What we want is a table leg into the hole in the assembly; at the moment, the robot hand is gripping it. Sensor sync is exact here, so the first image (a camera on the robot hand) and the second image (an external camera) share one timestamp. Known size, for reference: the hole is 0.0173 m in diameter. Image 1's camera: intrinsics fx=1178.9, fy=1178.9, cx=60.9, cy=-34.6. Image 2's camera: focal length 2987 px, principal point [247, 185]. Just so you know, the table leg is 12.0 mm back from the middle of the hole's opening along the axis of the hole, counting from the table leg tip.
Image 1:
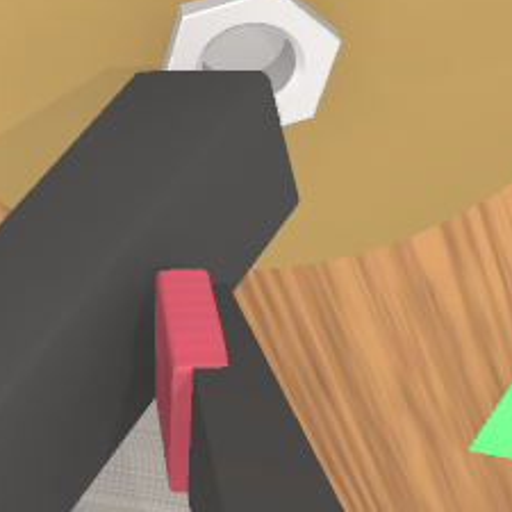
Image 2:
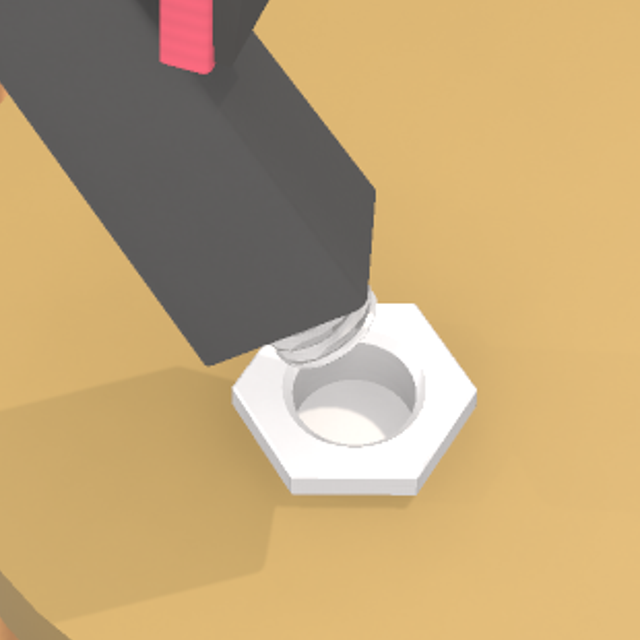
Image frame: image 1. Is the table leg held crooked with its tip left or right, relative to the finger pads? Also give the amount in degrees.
right, 32°
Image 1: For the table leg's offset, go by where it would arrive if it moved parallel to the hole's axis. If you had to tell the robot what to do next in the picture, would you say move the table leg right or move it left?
I'd say move it right.
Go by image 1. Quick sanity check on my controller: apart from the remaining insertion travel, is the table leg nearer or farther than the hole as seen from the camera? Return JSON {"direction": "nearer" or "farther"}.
{"direction": "nearer"}
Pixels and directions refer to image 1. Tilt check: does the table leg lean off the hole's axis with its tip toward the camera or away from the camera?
away
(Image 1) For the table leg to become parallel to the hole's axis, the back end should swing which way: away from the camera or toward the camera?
away
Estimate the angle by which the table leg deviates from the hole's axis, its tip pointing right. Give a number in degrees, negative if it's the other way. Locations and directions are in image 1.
30
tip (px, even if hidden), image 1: [240, 107]
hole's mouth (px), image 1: [250, 69]
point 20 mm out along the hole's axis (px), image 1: [270, 136]
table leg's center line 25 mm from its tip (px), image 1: [177, 184]
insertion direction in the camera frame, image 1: [-0.03, -0.49, 0.87]
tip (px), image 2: [329, 328]
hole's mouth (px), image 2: [354, 387]
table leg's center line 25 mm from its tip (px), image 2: [236, 202]
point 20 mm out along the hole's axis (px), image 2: [355, 302]
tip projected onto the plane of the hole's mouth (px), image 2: [329, 378]
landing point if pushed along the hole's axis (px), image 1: [229, 68]
